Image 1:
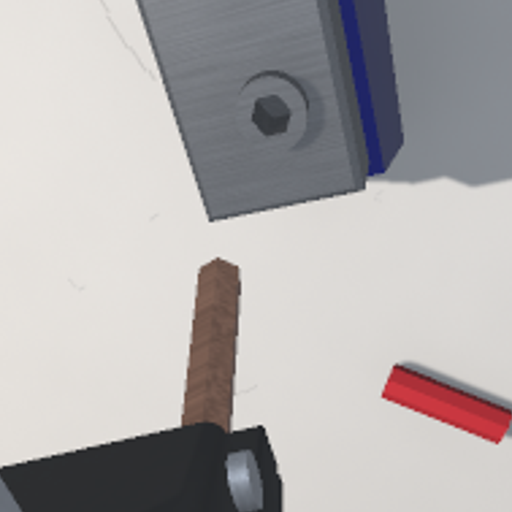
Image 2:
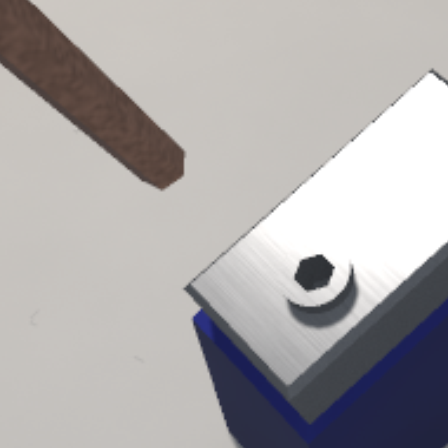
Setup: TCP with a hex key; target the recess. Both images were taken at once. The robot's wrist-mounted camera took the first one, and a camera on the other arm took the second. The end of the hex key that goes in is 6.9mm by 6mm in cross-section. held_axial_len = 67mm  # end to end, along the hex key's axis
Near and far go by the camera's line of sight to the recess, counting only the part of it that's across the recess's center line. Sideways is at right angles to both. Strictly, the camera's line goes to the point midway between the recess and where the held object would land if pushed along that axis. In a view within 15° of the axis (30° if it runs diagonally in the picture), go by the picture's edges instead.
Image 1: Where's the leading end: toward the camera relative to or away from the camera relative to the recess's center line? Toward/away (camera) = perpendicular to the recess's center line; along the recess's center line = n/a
Away
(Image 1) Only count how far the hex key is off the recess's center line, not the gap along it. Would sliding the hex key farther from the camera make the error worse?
Yes
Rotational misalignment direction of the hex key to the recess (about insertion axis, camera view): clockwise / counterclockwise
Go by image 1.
counterclockwise
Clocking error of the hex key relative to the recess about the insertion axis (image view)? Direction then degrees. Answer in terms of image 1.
CCW 17 deg
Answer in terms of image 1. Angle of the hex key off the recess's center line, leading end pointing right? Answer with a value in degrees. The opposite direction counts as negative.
-9
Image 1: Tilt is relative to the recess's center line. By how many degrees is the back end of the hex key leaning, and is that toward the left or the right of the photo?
9°, toward the right.
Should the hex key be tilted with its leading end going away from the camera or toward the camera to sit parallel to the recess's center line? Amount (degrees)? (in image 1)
Away, 4 degrees
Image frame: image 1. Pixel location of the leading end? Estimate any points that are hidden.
(220, 275)
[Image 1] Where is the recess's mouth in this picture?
(271, 115)
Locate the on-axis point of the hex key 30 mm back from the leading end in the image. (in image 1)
(207, 414)
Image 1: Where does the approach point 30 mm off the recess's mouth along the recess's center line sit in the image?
(242, 194)
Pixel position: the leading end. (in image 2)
(164, 167)
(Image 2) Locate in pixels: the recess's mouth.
(314, 272)
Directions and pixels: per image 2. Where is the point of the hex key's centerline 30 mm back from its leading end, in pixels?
(25, 42)
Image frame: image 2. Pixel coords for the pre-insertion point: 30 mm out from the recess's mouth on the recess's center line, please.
(253, 170)
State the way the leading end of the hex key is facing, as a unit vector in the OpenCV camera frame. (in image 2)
[0.23, 0.19, 0.95]
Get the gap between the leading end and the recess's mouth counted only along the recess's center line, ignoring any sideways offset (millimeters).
35.8 mm
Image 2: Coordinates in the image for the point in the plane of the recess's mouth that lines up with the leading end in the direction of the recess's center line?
(255, 289)
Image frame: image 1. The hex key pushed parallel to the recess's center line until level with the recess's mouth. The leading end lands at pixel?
(256, 174)
